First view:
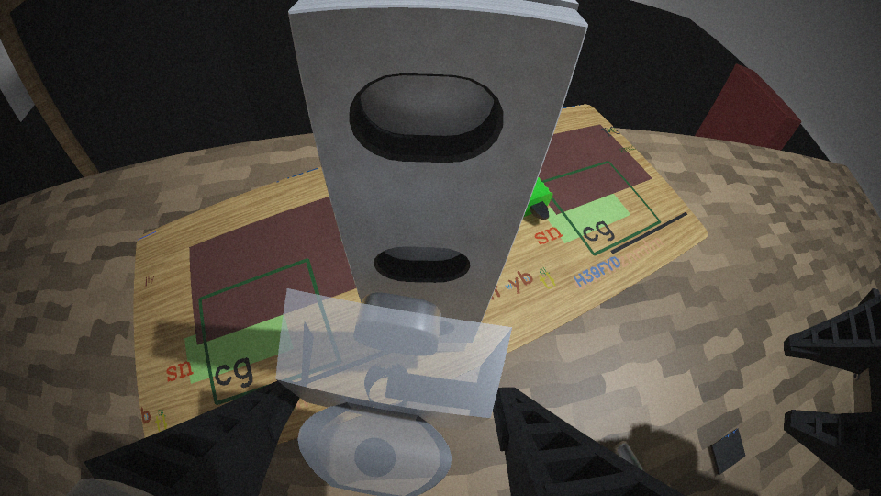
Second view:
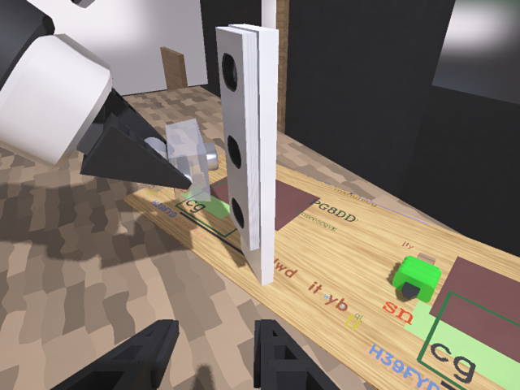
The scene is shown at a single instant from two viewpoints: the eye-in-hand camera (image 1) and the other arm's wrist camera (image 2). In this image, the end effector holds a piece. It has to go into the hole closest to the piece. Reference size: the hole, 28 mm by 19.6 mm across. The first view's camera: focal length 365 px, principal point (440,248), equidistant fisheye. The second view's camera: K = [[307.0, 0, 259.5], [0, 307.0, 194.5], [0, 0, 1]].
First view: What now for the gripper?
Tilt the piece's back end 7° right, pivoting on its tip. Turn it 4° counterclockwise, as seen from its back end. Move the piece 5.7 mm right and 3.5 mm to the near side. Then slide it straight in.

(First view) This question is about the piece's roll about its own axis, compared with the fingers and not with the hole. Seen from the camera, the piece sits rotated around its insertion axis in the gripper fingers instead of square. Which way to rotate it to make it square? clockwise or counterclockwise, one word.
counterclockwise

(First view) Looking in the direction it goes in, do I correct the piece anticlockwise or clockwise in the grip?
anticlockwise

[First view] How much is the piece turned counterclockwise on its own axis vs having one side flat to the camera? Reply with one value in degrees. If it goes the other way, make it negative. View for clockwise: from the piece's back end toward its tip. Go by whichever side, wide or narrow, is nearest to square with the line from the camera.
3
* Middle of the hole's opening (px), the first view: (421,266)
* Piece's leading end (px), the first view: (401,306)
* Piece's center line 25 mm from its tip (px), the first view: (387,387)
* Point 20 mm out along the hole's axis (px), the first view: (420,326)
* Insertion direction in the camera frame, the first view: [-0.01, -0.84, 0.55]
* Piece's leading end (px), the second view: (215,156)
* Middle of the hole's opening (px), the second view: (234,152)
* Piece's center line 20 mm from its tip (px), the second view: (187,159)
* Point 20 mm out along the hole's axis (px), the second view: (207,157)
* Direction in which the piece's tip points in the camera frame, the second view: [0.96, -0.15, 0.24]
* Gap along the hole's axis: 12.4 mm
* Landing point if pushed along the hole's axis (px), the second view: (231,153)
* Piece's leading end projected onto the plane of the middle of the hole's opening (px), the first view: (403,271)

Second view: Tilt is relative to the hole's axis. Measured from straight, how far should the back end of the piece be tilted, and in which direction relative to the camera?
6°, toward the camera

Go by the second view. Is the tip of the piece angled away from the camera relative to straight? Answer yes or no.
no

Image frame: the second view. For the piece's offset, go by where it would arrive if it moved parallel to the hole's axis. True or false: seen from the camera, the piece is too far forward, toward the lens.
False

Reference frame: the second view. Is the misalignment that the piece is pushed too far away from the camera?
Yes
